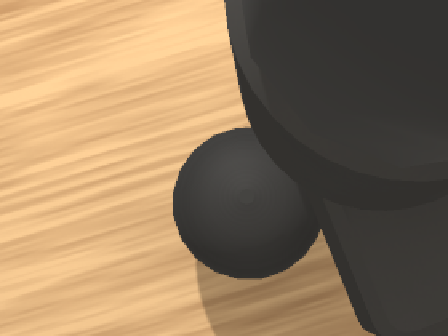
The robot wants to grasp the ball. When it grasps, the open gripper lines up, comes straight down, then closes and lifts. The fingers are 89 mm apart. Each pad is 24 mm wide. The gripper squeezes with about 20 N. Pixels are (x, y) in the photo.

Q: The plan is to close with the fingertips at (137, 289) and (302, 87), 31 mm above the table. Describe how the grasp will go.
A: It's held firmly, and lifts cleanly.
